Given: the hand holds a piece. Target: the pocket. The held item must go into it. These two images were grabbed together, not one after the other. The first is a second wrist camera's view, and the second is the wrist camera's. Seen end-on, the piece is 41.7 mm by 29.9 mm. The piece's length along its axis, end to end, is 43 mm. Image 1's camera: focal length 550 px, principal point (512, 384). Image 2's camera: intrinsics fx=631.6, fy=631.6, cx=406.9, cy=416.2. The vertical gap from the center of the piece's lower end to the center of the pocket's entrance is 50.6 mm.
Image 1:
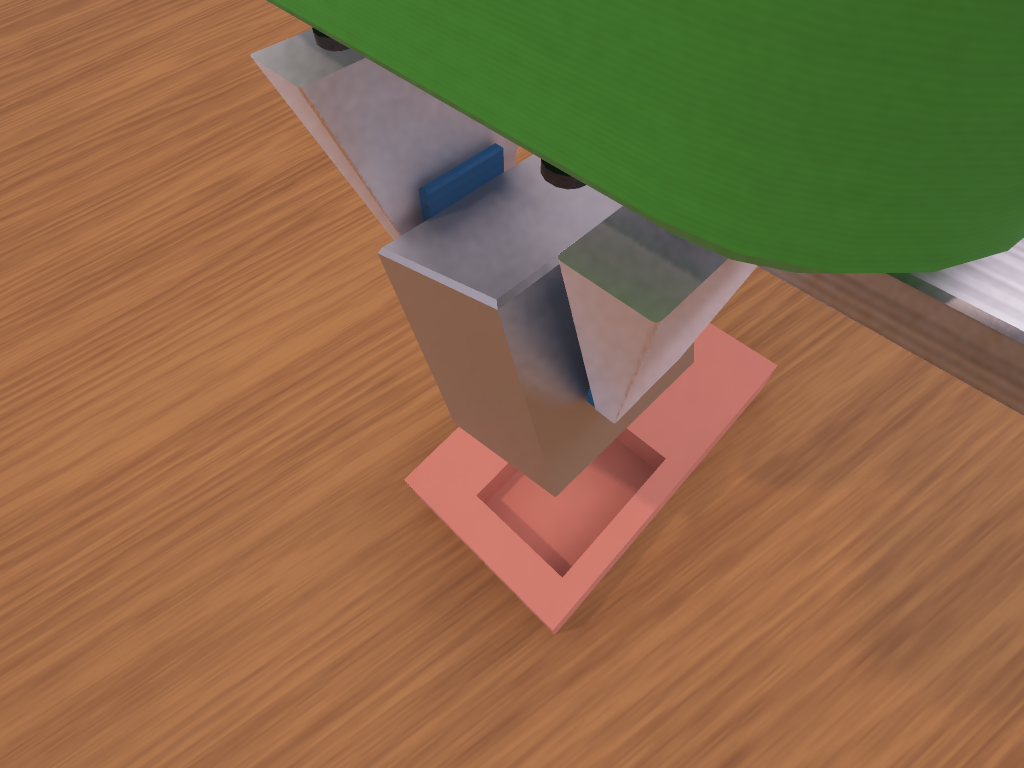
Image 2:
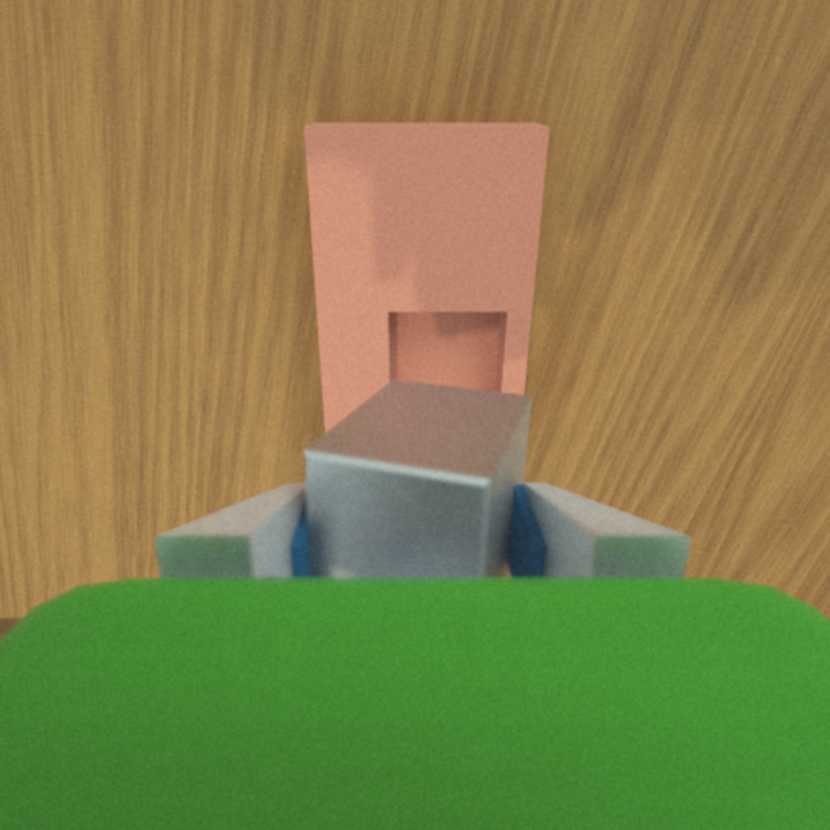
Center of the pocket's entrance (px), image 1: (571, 477)
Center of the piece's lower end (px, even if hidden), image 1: (573, 395)
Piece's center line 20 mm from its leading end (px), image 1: (556, 321)
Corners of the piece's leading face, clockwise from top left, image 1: (460, 425), (586, 321), (688, 365), (556, 494)
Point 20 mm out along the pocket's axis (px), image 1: (570, 452)
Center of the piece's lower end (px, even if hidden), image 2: (456, 476)
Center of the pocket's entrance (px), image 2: (445, 385)
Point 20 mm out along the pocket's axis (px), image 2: (449, 417)
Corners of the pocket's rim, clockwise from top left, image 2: (387, 311), (507, 311), (496, 451), (389, 451)
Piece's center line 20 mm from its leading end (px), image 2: (430, 517)
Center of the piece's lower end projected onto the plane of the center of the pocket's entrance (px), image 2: (444, 381)
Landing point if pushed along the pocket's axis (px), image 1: (573, 473)

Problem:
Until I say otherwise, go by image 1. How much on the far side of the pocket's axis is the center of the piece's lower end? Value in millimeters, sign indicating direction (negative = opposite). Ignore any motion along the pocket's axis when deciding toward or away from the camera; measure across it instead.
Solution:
1.2

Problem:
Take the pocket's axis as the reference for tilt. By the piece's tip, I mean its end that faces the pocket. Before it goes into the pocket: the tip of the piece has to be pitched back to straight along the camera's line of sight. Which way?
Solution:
Away from the lens

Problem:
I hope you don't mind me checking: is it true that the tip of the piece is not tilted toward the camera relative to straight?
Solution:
No

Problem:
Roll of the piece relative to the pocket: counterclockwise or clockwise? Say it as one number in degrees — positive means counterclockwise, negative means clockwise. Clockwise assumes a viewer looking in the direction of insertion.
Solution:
0

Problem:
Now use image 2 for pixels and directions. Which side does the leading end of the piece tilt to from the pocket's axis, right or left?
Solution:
Right

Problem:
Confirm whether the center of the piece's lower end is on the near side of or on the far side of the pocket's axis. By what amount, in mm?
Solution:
Near side, 1.4 mm
